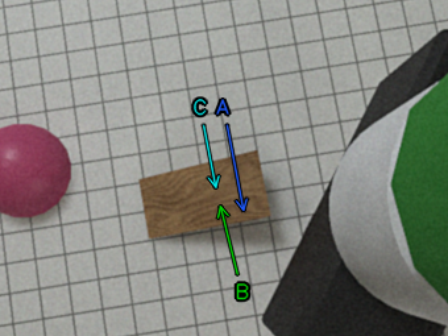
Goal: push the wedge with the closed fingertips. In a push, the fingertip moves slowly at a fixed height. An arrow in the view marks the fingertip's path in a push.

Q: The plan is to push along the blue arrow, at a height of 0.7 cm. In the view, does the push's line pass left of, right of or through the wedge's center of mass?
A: Right of it

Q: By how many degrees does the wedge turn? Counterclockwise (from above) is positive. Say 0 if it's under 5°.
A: -53
